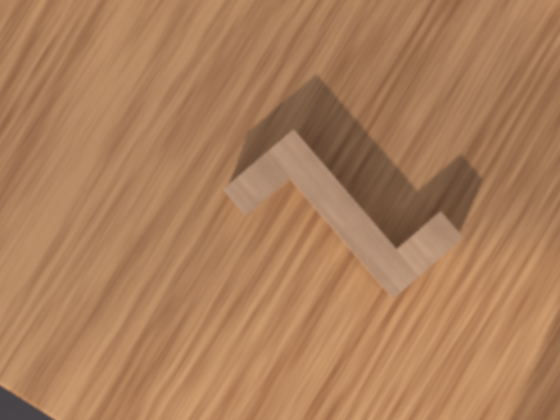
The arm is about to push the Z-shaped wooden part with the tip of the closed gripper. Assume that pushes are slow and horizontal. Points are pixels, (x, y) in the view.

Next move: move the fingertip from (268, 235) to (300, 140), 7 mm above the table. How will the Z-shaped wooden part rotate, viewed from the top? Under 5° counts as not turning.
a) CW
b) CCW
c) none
a
